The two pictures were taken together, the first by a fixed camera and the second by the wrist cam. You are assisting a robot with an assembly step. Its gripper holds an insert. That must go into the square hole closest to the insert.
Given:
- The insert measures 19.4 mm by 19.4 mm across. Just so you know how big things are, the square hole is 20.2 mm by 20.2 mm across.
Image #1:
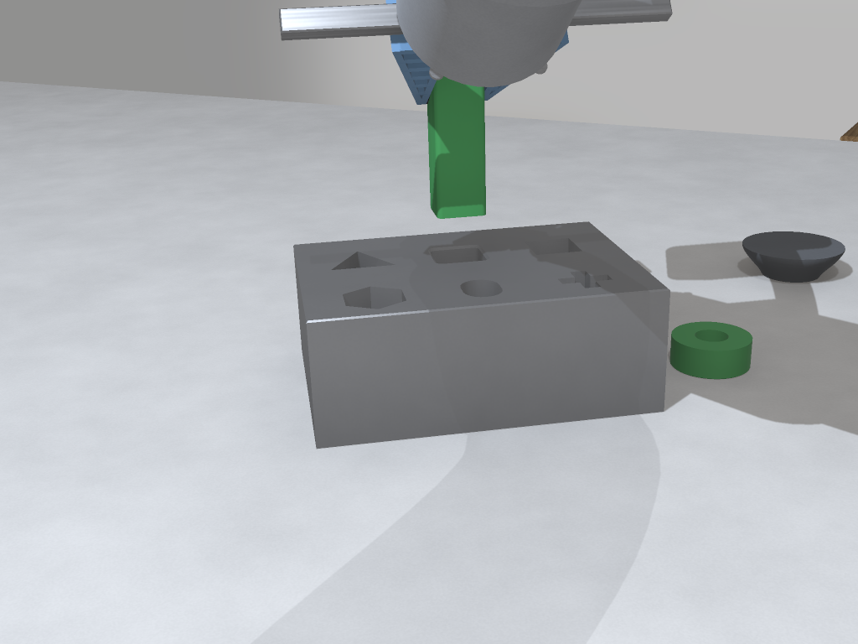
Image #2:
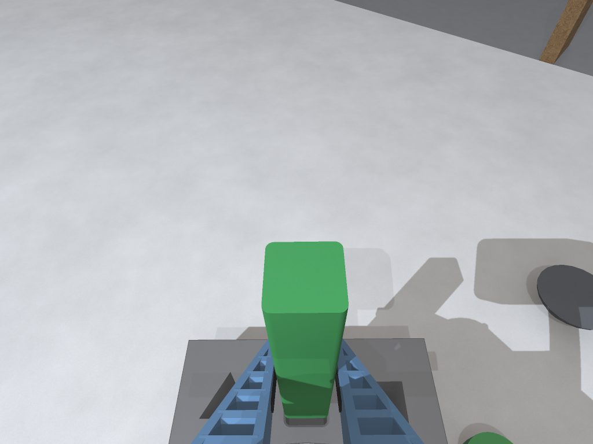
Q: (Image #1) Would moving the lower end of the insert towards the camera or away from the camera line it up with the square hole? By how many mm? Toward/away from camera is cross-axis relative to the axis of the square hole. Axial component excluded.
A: Away, 1.1 mm
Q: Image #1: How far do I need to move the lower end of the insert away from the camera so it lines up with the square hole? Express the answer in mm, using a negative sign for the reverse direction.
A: 1.1
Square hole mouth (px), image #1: (458, 254)
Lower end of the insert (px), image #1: (457, 211)
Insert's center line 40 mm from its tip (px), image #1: (455, 109)
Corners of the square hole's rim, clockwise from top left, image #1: (429, 248), (477, 245), (488, 259), (438, 263)
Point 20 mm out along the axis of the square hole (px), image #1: (457, 205)
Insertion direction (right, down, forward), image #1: [0.03, 0.93, 0.36]
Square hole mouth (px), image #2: (306, 402)
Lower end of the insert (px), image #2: (306, 394)
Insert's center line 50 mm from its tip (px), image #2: (305, 355)
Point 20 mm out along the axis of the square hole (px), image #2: (306, 390)
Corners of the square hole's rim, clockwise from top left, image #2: (286, 380), (325, 380), (327, 424), (285, 424)
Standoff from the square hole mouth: 18.2 mm
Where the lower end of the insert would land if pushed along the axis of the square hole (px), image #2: (306, 404)
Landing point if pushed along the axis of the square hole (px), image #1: (458, 254)
